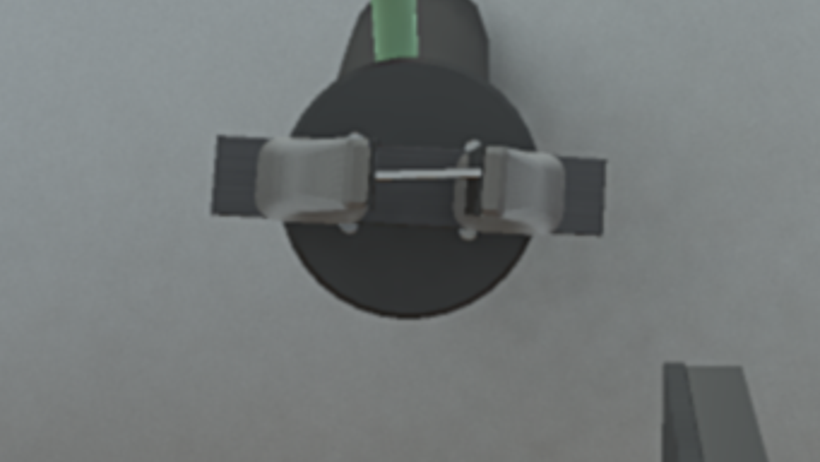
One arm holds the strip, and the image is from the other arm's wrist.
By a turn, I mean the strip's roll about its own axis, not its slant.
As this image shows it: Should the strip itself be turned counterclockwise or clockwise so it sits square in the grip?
clockwise
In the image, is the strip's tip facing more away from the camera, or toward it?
toward
